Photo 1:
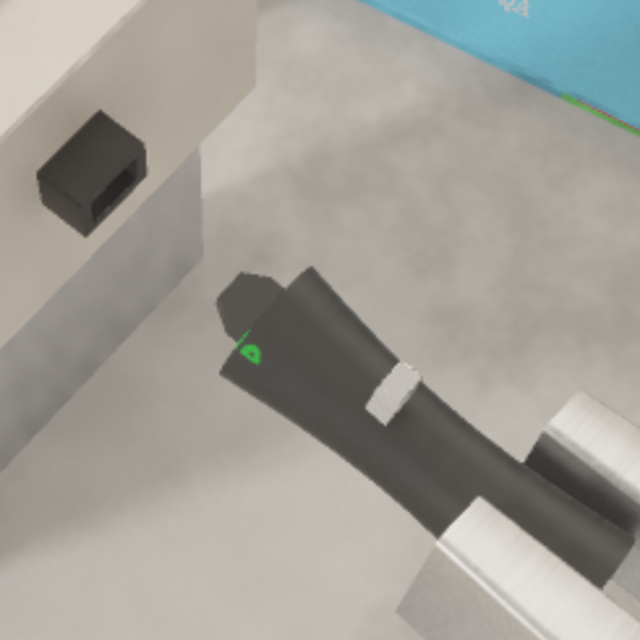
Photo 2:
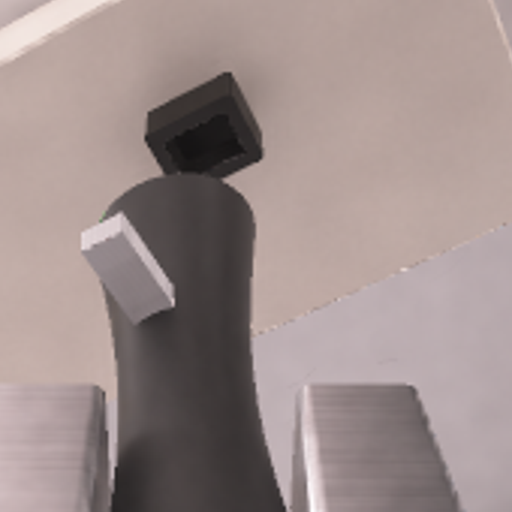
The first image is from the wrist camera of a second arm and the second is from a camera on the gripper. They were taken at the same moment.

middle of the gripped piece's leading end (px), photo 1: x=228, y=288
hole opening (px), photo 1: x=114, y=190
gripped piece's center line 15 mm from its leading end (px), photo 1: x=347, y=389
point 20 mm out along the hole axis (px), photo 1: x=268, y=309
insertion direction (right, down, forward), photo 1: [-0.77, -0.58, 0.27]
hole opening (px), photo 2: x=204, y=147
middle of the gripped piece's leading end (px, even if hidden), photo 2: x=172, y=208
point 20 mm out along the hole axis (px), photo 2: x=204, y=244
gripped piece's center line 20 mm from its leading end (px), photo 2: x=183, y=355
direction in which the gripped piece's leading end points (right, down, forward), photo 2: [-0.06, -0.71, 0.70]
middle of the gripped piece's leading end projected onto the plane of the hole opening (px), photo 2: x=175, y=132
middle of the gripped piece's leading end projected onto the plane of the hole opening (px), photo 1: x=101, y=190

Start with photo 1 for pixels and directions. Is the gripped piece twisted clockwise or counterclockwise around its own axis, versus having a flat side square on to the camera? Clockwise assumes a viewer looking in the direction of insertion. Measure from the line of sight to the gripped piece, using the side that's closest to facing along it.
clockwise

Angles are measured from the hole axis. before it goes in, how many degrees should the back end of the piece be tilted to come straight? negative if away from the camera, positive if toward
+7°

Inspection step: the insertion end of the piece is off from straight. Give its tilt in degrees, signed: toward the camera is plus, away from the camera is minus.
7°

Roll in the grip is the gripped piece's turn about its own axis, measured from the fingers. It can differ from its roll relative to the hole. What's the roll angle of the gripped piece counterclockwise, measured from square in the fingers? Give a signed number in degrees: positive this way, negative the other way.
28

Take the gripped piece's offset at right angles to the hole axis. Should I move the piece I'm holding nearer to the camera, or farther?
I should move it farther.

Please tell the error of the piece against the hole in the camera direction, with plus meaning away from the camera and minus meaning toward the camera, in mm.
-3.1 mm

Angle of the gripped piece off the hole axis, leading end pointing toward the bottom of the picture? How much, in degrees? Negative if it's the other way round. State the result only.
-3

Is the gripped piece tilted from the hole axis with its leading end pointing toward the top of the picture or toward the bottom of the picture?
up

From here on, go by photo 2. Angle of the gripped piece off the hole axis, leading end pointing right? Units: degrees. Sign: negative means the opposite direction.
-4

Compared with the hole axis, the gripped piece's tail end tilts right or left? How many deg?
4° right
